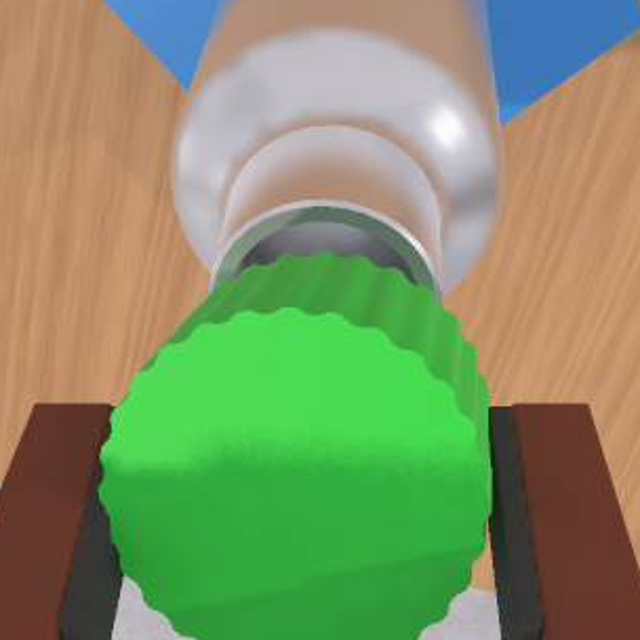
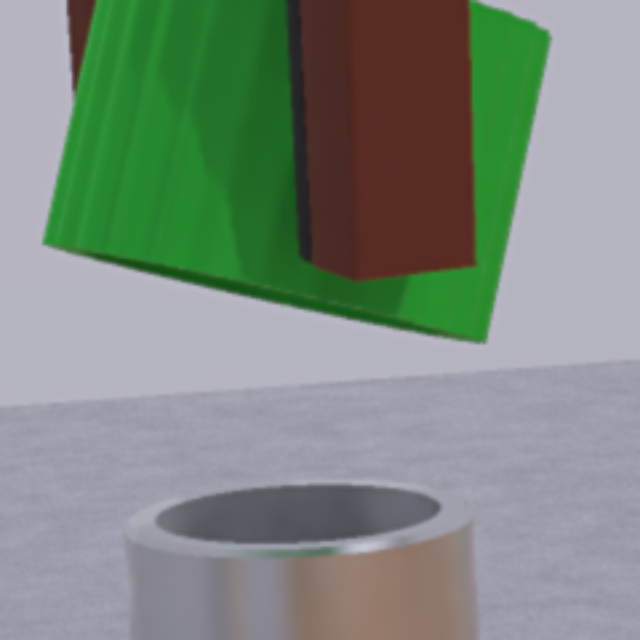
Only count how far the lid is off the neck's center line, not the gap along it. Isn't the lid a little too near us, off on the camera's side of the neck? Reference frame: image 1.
No
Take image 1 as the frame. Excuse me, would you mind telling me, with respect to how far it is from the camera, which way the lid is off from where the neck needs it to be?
Too far from the camera
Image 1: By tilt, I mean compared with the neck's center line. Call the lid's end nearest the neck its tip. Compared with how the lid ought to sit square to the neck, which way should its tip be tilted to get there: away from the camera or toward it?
Toward it
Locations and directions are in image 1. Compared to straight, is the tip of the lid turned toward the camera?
No
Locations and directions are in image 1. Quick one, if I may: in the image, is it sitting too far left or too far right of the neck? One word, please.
right
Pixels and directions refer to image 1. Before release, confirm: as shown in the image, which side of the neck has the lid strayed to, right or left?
Right
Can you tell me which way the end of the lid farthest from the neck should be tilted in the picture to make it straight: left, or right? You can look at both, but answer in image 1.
Right
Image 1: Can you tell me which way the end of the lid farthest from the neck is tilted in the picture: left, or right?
Left
